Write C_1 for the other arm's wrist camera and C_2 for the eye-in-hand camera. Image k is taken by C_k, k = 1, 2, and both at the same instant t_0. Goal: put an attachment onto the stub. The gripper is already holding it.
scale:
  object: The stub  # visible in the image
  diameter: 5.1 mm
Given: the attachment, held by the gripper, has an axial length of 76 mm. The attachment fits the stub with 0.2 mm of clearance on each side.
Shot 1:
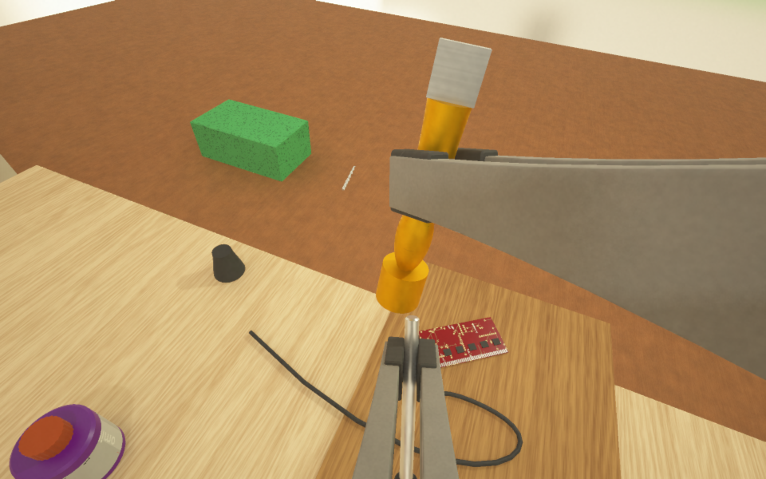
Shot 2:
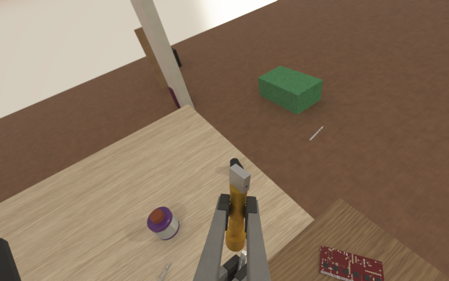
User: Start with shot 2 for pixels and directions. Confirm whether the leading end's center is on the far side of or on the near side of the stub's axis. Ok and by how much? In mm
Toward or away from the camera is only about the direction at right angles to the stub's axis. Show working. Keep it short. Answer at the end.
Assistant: Shot 2: leading end at (235,241), stub at (244,252)
Shot 1: leading end at (397,298), stub at (412,317)
Let g be the gap along the axis, d the offset away from shot 2's camera, and s the offset to the right in shot 2
s ≈ -8.3 mm
In shot 2 it looks 4.7 mm out along the axis: 0.8 g + 0.6 d + 0.02 s = 4.7
In shot 1 it looks -5.3 mm across the axis (right is positive): -0.51 d + 0.86 s = -5.3
Solving: g = 8.8 mm, d = -3.6 mm
Final answer: near side, 3.6 mm
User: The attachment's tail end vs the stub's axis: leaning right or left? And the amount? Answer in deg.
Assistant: left, 3°
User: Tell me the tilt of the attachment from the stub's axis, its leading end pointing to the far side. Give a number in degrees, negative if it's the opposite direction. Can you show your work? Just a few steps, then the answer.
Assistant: If it were straight, the attachment would be seen about 54° from end-on
It's seen about 27° from end-on
Its tail end leans 54 - 27 = 27° to the near side, so its leading end points to the far side
Final answer: 27
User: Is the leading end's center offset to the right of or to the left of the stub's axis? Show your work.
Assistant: Leading end at (235,241), stub at (244,252)
Gap along the axis ≈ 8.9 mm
Pushed straight on, it lands at (233,252)
Its miss has a component of 10.9 px left
Scale that way ≈ 1.31 px/mm
Offset = 10.9 / 1.31 = 8.3 mm
Final answer: left
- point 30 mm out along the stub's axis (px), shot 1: (415,234)
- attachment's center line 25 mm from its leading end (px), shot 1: (413,236)
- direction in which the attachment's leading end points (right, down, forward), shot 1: [-0.17, 0.82, 0.54]
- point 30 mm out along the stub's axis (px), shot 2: (251,217)
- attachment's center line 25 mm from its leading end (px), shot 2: (236,223)
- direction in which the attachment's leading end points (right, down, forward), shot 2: [0.00, 0.80, 0.60]
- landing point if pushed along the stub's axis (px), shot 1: (396,323)
